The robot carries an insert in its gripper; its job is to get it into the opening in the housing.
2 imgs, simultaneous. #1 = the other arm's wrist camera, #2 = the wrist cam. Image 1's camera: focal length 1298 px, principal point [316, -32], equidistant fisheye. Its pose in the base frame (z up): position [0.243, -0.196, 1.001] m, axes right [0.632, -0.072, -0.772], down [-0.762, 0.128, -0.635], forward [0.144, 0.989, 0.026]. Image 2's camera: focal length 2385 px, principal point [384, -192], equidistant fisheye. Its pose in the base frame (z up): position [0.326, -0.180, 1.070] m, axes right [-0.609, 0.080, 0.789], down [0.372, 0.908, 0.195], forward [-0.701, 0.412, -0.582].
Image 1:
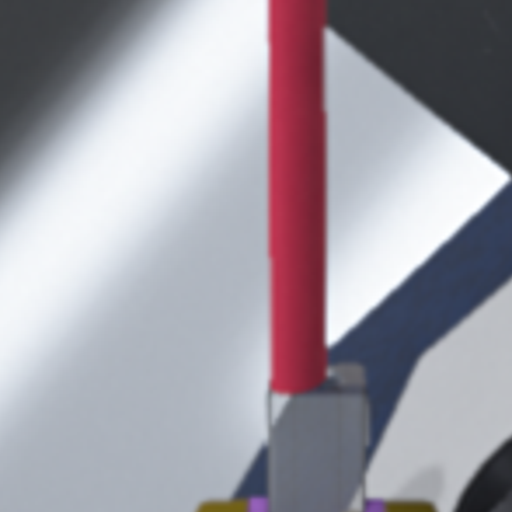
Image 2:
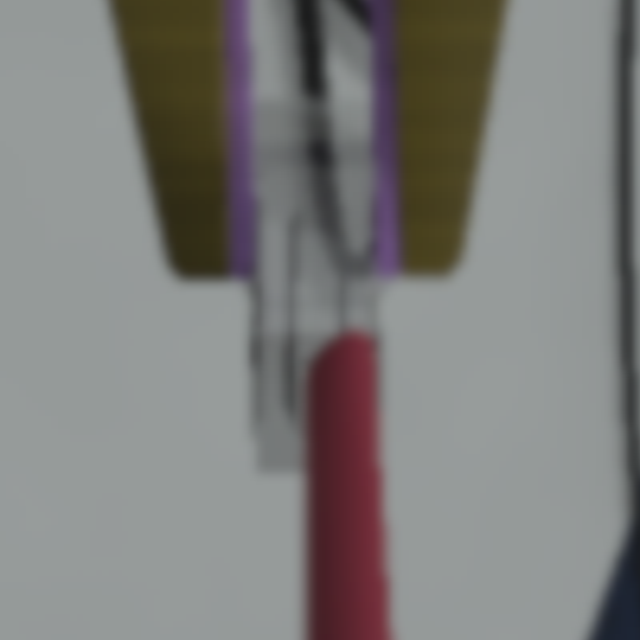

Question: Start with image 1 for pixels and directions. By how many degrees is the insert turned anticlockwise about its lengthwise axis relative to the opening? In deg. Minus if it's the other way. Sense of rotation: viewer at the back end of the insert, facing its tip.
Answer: -31
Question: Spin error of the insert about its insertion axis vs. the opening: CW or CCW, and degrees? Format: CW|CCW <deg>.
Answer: CW 31
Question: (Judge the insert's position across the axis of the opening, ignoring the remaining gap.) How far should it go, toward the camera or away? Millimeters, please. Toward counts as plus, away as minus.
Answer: -3.2 mm
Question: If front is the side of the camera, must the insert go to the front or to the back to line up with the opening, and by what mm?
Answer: To the back, 3.2 mm.
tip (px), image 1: [299, 383]
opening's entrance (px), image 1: [316, 379]
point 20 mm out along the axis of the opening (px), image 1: [316, 166]
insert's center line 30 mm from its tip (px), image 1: [297, 53]
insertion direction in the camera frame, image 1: [0.00, 1.00, -0.07]
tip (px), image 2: [338, 368]
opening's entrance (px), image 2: [316, 404]
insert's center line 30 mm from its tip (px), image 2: [346, 618]
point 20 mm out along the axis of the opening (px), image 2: [318, 586]
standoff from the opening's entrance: 0.4 mm
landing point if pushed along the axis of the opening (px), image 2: [338, 365]
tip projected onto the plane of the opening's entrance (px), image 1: [299, 388]
